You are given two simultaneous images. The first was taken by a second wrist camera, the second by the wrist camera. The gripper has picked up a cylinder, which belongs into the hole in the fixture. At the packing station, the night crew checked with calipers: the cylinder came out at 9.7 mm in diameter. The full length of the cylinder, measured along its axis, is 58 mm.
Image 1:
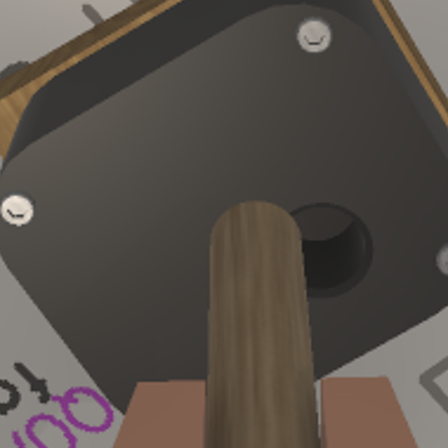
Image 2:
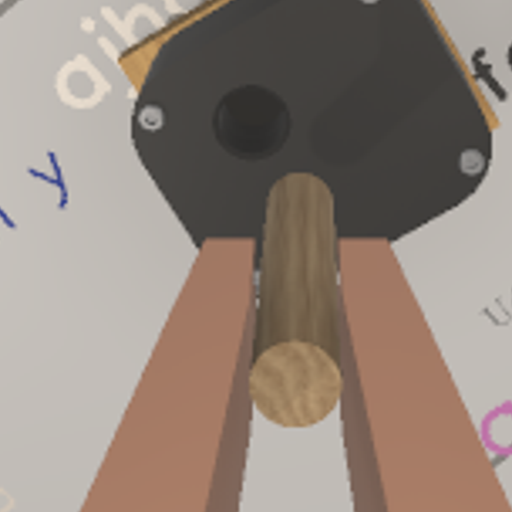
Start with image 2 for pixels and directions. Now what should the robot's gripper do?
Move the cylinder 8.0 mm to the left and 7.4 mm nearer to the camera. Then slide it straight in.
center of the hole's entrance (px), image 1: x=321, y=251
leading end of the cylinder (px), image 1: x=255, y=242
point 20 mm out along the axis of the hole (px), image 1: x=328, y=324
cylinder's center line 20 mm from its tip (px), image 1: x=259, y=328
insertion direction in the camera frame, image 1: [-0.09, -0.41, 0.91]
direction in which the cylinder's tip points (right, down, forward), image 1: [-0.11, -0.44, 0.89]
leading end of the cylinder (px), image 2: x=300, y=204
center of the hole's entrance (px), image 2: x=251, y=123
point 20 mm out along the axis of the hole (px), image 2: x=247, y=164
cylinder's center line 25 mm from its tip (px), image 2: x=298, y=267
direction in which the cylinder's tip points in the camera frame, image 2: [0.01, -0.19, 0.98]
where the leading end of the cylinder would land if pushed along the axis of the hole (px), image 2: x=300, y=170
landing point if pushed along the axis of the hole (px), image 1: x=255, y=191
